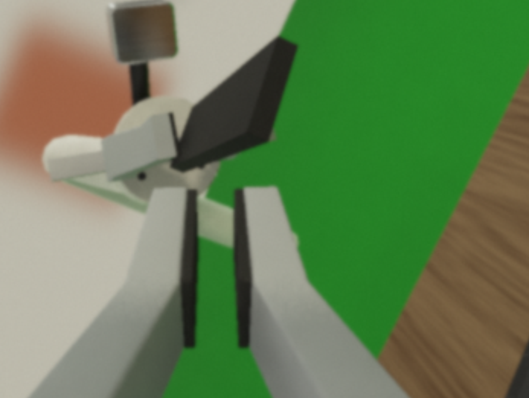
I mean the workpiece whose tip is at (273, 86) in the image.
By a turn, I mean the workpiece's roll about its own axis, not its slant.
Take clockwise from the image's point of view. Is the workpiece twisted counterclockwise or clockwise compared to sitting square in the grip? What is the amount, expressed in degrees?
32° clockwise
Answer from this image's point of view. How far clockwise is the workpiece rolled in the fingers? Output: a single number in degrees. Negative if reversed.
32
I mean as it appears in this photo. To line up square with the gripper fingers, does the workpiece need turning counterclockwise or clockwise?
Counterclockwise
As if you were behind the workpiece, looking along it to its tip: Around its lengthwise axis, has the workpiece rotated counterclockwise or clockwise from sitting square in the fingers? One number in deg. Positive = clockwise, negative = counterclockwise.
-32
